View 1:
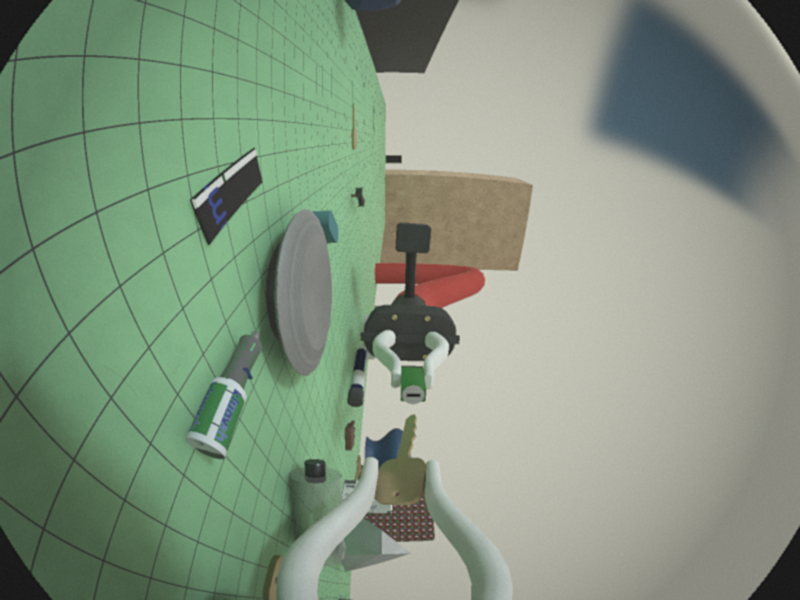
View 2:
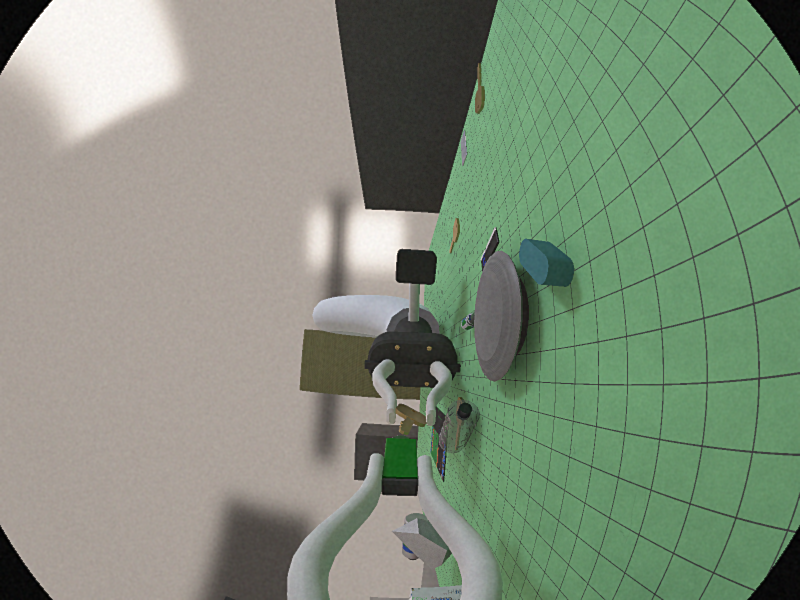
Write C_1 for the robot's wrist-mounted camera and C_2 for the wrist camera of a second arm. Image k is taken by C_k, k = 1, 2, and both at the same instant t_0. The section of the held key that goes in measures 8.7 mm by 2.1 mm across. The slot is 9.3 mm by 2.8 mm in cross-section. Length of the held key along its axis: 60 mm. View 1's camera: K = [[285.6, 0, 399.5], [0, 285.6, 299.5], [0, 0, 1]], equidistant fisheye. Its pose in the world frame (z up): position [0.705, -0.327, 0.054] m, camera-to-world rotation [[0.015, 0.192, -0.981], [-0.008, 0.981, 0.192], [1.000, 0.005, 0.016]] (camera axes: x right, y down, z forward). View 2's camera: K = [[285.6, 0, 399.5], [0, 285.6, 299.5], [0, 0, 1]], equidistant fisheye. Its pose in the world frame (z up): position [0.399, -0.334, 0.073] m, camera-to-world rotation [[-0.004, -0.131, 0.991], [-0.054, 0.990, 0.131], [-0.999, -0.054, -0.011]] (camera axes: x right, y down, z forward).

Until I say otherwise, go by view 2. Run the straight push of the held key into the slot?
Not yet. Tilt the held key's back end 9 degrees to the left and 16 degrees nearer to the camera, pivoting on its leading end. Twist it 25 degrees clockwise, as seen from its back end. Shift the held key 3.4 mm nearer to the camera. Then slide it straight in.

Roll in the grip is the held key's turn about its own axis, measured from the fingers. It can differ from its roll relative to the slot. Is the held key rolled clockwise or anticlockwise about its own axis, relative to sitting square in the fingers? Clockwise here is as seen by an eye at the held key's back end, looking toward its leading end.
anticlockwise

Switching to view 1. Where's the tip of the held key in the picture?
[413, 415]

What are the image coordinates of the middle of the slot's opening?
[413, 395]

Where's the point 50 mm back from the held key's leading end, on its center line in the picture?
[398, 486]

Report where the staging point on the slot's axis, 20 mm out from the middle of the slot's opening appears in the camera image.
[414, 411]

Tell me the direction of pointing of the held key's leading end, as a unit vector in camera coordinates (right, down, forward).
[0.18, -0.44, 0.88]

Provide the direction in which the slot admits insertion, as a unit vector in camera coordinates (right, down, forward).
[0.01, -0.19, 0.98]

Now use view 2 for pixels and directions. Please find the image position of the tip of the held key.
[401, 432]

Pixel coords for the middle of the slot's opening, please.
[401, 445]

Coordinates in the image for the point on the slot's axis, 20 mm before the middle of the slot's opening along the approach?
[401, 427]

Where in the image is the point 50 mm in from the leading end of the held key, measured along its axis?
[412, 413]

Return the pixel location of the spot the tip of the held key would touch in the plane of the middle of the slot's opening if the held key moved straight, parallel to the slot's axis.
[401, 449]

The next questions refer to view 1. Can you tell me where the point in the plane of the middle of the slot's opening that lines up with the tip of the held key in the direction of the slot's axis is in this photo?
[412, 399]
